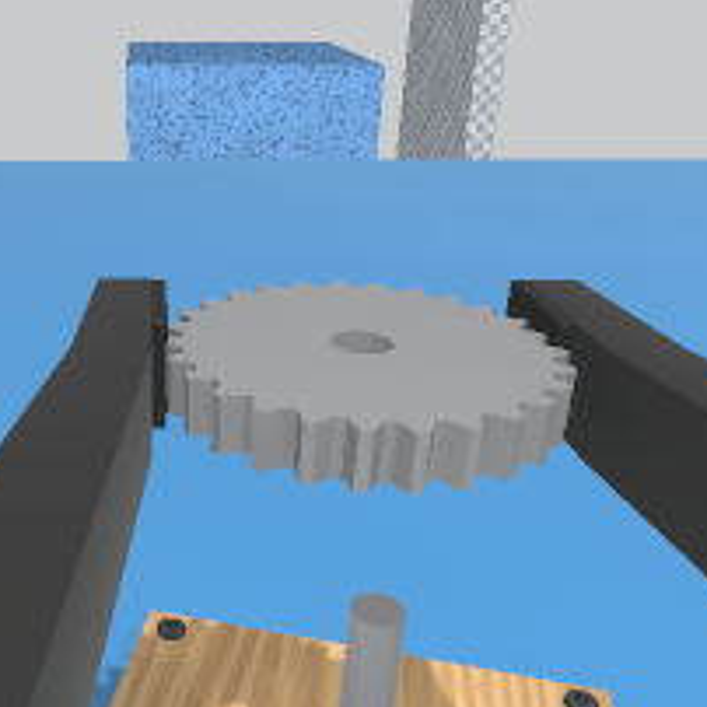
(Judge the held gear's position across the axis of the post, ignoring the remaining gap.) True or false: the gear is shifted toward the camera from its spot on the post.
False
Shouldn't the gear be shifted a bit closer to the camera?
Yes
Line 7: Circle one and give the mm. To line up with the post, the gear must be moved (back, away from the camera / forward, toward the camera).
Forward, toward the camera, 2.8 mm
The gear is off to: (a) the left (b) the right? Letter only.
a
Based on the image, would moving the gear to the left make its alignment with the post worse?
Yes
